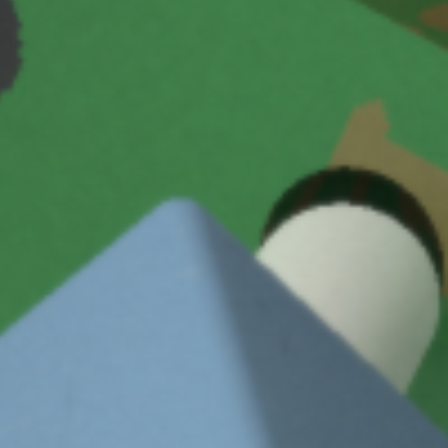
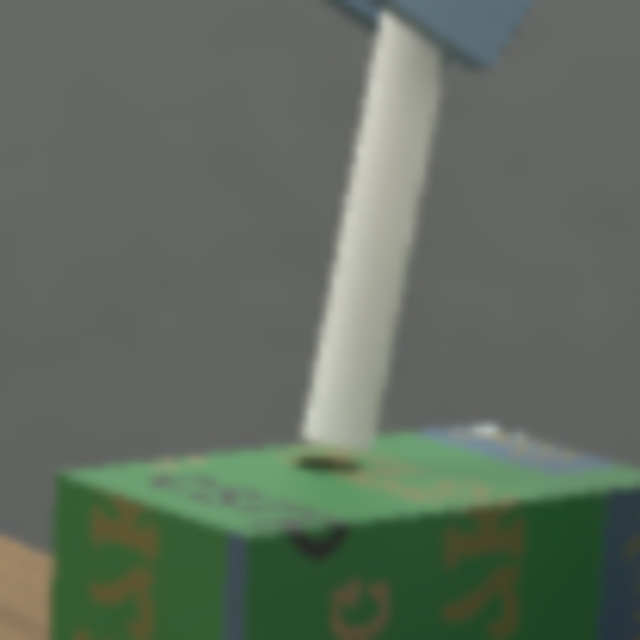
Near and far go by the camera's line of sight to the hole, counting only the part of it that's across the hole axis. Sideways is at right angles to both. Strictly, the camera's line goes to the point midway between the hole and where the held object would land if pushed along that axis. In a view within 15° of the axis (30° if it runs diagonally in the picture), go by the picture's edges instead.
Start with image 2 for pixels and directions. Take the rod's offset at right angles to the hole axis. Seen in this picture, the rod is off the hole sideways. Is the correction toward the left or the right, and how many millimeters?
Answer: Toward the left, 1.2 mm
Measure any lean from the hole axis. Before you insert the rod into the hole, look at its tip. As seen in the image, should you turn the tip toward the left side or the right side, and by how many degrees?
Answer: The right side, 7.4 degrees
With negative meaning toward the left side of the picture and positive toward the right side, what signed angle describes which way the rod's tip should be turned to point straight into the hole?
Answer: +7.4°
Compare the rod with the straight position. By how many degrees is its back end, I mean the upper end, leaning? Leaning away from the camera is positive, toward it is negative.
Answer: +10.3°
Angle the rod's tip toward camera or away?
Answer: away
